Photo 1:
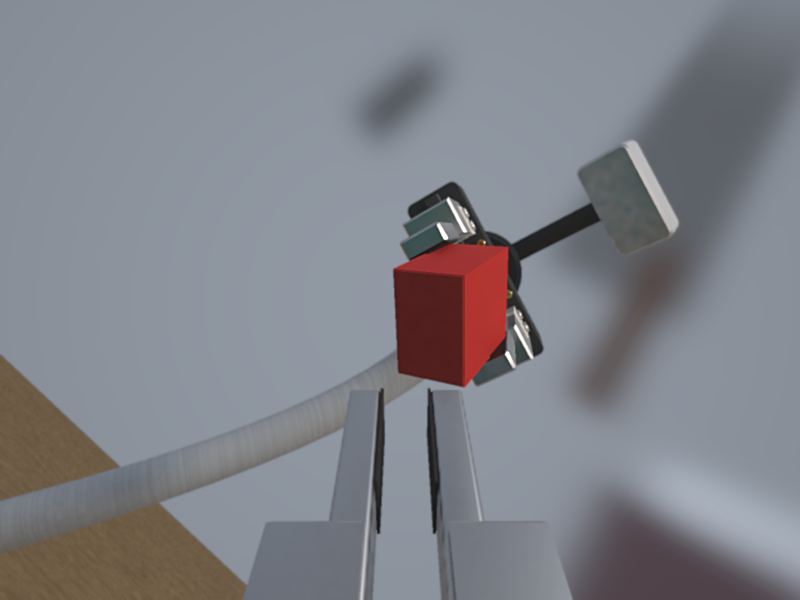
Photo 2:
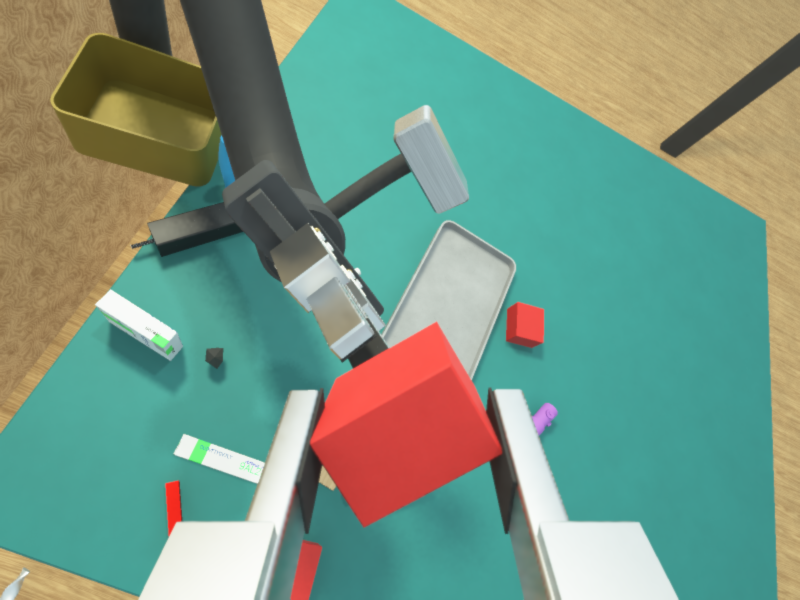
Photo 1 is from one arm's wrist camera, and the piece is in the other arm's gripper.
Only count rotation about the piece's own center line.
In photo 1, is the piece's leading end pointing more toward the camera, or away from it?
Toward

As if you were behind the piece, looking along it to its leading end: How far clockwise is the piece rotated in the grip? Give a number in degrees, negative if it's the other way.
-30
